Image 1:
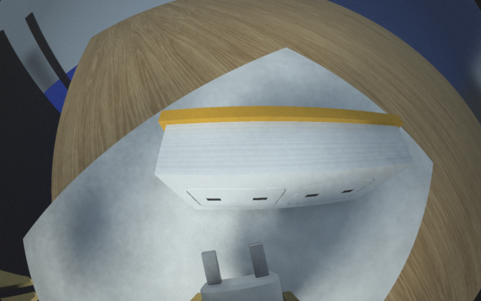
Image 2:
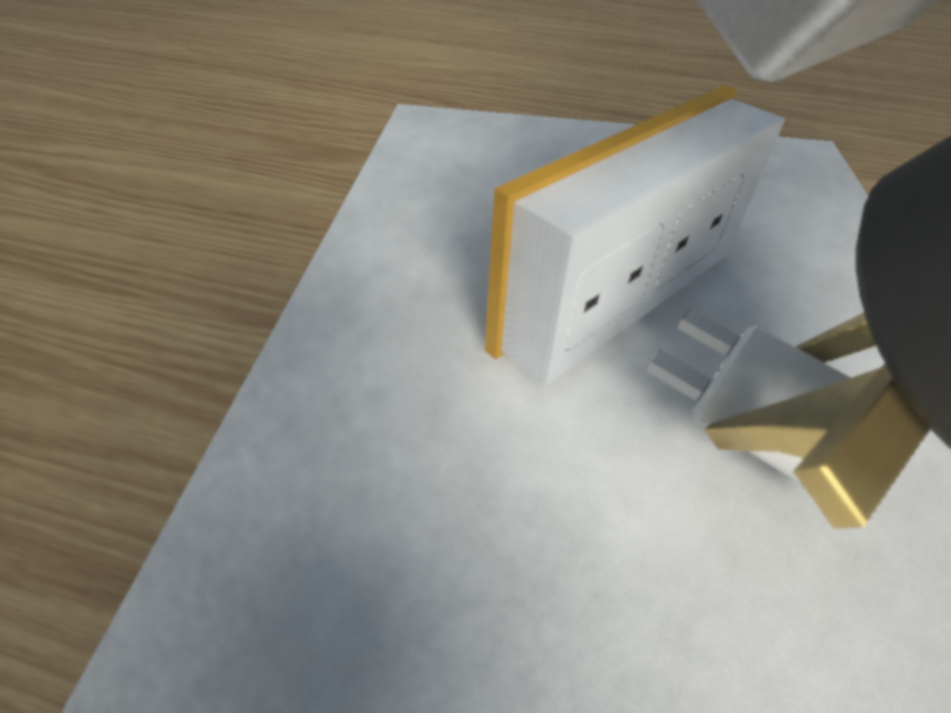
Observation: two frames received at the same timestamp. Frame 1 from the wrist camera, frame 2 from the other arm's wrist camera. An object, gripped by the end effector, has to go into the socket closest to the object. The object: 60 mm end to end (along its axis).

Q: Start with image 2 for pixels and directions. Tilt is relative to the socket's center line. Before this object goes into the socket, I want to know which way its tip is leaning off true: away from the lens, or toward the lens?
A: Toward the lens

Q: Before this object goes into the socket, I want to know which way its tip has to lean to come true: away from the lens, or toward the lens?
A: Away from the lens

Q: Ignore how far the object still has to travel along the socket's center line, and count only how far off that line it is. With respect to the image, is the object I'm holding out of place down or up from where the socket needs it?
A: down
